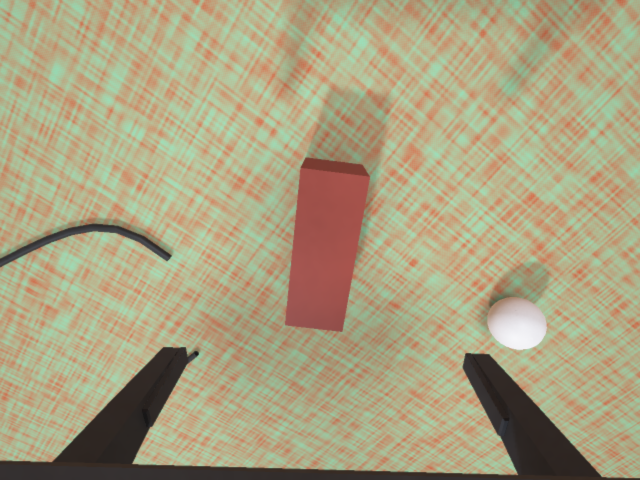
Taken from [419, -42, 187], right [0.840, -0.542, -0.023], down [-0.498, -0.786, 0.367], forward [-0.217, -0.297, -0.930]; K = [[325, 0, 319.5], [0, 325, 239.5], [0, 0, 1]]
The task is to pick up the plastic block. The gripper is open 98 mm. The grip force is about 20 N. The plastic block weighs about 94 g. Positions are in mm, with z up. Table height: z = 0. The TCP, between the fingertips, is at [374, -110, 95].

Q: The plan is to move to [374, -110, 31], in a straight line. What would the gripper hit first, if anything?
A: Nothing

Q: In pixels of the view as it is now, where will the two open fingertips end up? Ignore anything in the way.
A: [235, 272] and [417, 275]

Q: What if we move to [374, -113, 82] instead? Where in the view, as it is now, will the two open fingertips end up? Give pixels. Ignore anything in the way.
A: [206, 338] and [454, 343]

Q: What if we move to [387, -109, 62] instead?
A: [239, 290] and [462, 294]
